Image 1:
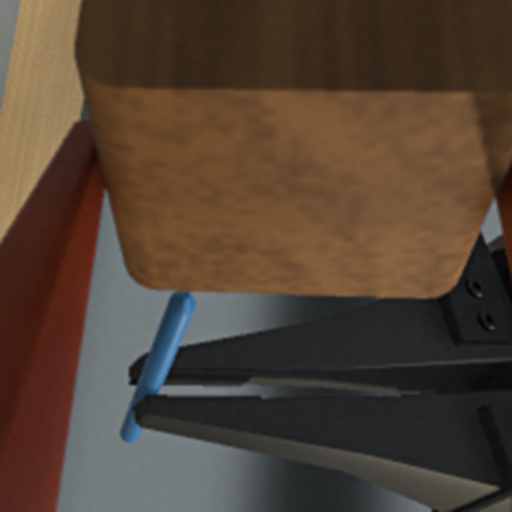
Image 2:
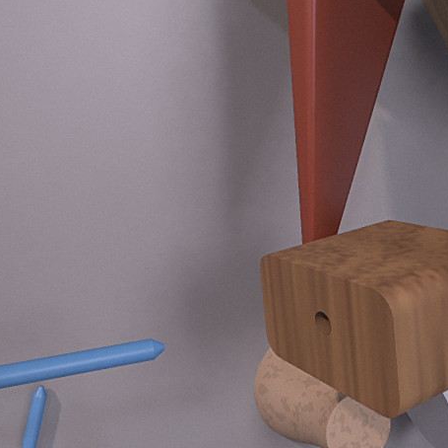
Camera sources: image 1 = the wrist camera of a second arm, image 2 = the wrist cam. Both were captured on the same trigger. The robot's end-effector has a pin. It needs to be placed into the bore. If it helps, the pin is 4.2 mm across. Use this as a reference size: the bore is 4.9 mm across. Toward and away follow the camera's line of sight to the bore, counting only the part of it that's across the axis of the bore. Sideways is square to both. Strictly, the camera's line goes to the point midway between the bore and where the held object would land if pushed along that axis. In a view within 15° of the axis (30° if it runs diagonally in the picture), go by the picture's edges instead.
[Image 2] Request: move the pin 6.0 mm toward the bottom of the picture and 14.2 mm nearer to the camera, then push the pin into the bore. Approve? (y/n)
No. Tilt the pin's rear end 8° toward the bottom of the picture and 10° nearer to the camera, pivoting on its tip. Then make that move, and push it straight in.
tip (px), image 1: (185, 295)
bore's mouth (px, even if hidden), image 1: (297, 210)
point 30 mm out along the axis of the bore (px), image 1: (288, 309)
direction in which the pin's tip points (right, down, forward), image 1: [0.18, -0.60, -0.78]
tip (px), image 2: (164, 346)
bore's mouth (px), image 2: (322, 323)
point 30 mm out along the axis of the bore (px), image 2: (195, 371)
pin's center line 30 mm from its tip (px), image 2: (11, 374)
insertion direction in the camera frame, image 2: [0.87, -0.15, 0.46]
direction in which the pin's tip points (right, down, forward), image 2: [0.96, -0.09, 0.26]
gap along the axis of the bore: 28.8 mm
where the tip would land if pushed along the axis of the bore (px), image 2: (277, 308)
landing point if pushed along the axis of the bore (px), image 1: (173, 199)
